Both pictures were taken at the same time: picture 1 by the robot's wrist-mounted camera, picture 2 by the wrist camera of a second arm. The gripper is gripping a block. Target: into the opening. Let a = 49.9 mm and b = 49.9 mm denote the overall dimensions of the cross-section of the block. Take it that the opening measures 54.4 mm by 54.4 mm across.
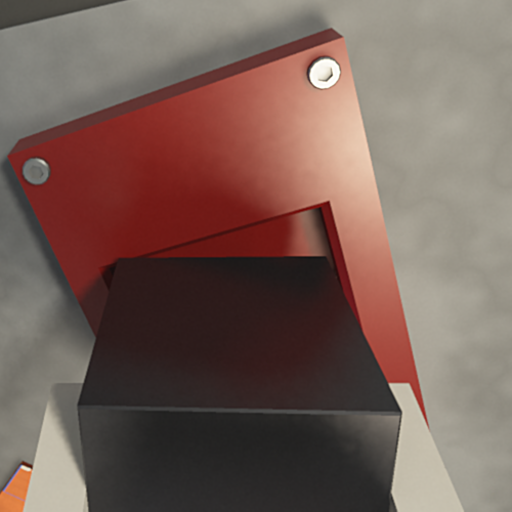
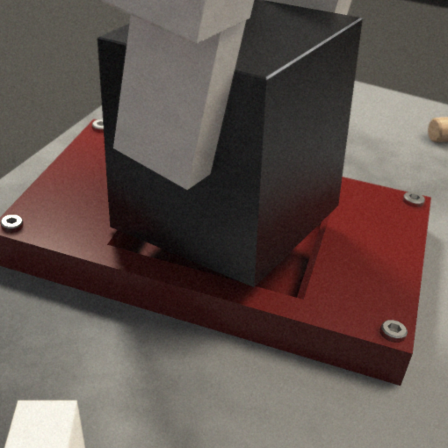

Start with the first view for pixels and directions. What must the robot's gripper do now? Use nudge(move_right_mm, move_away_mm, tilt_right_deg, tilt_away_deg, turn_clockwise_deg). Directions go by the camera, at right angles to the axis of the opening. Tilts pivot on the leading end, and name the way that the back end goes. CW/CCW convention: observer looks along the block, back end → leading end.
nudge(6.1, -1.3, 0, 6, -17)
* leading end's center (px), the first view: x=219, y=344
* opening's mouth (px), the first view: x=241, y=329
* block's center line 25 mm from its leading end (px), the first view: x=224, y=404
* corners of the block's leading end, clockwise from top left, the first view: x=118, y=257, x=325, y=255, x=313, y=424, x=129, y=420
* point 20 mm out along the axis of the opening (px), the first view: x=248, y=380
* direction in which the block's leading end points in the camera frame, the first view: [0.11, -0.37, 0.92]
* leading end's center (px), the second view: x=225, y=217
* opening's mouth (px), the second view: x=229, y=216
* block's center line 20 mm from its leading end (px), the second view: x=227, y=159
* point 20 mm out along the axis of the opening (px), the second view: x=237, y=162
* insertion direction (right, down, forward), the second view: [-0.05, 0.81, 0.59]
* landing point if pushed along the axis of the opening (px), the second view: x=224, y=227
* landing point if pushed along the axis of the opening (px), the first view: x=219, y=335
